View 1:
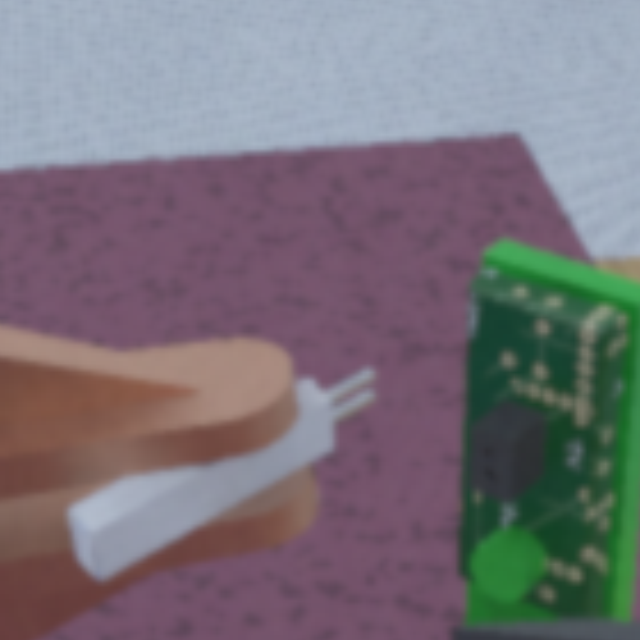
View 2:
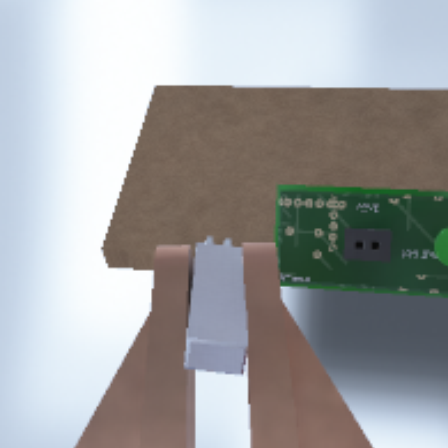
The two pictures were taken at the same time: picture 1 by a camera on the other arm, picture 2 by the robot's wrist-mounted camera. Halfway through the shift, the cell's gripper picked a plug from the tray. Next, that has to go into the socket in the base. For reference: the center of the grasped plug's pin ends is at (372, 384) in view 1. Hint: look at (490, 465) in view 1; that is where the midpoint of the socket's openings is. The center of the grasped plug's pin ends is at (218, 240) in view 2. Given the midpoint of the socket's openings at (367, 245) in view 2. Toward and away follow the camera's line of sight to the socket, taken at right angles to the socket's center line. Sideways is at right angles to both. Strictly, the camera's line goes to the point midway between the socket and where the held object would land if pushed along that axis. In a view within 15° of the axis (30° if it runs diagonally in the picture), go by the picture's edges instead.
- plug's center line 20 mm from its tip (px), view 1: (189, 486)
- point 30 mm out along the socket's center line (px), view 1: (317, 604)
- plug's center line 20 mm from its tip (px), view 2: (216, 306)
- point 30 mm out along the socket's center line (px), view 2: (369, 260)
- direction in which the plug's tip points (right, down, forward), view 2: [0.02, -0.32, 0.95]
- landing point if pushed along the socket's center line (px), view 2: (243, 232)
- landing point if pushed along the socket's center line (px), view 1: (507, 287)
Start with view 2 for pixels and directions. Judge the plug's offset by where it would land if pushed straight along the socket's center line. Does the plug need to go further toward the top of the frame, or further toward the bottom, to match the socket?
Further toward the bottom
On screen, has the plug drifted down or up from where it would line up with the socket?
Up
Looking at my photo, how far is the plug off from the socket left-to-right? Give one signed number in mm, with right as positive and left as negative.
-21 mm
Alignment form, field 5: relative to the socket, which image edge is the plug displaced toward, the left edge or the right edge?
Left edge
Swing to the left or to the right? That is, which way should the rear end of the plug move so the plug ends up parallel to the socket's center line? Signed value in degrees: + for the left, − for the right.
10
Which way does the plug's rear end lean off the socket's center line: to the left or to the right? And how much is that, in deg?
10° right
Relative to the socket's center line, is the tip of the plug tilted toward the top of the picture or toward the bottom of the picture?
up
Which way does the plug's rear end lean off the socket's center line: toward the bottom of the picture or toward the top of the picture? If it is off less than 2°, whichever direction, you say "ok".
down
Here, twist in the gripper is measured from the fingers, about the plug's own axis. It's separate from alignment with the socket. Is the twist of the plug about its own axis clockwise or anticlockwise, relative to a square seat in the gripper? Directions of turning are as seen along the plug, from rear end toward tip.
clockwise
